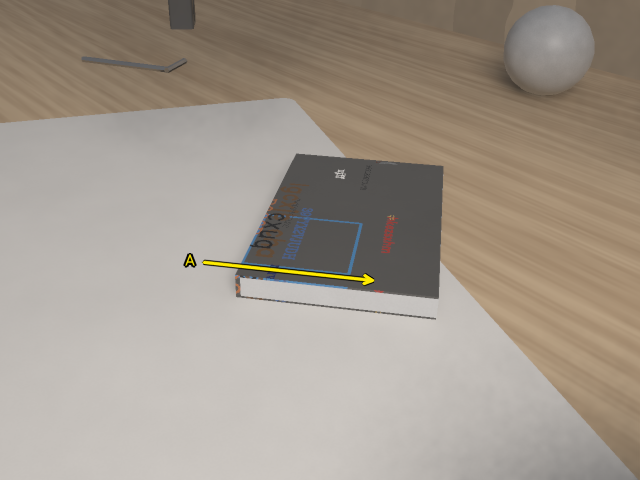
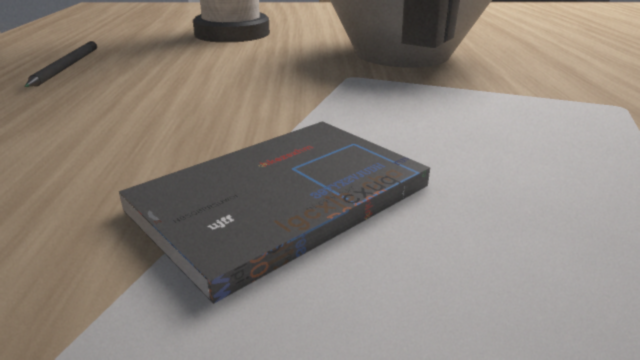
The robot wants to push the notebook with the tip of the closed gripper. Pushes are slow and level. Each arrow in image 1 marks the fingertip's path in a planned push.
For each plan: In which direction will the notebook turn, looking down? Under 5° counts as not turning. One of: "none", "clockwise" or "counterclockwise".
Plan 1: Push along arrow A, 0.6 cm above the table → counterclockwise
